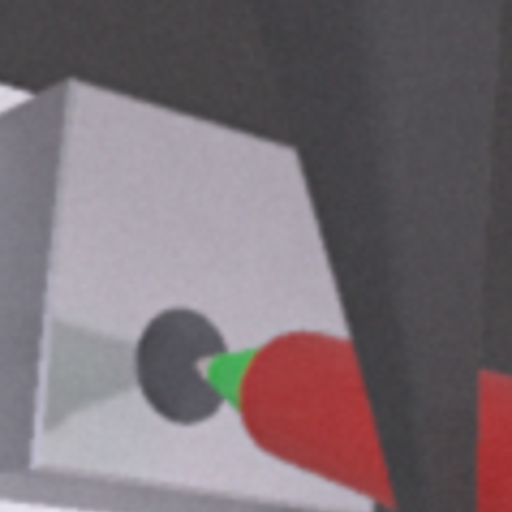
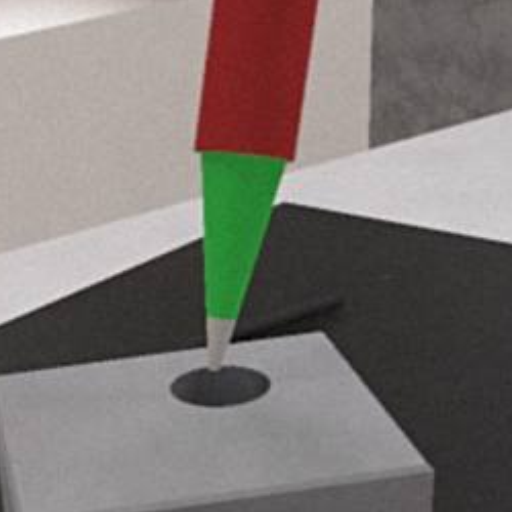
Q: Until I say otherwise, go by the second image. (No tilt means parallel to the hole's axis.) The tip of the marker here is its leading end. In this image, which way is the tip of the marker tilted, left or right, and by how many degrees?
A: Left, 9.9 degrees

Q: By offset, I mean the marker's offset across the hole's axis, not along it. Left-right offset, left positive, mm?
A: 1.0 mm

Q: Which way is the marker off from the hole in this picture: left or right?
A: left

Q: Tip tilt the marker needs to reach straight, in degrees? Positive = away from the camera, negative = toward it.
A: +18.0°

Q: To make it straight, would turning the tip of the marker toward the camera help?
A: No
